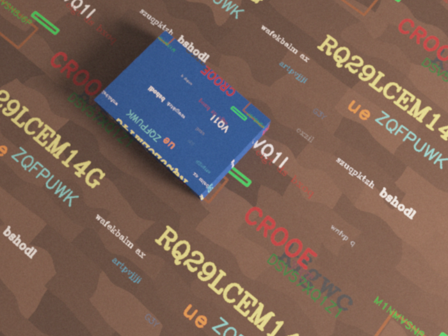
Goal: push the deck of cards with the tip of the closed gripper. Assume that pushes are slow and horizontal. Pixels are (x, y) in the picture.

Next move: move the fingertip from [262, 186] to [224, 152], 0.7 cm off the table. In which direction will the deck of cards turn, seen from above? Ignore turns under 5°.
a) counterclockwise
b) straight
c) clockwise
b
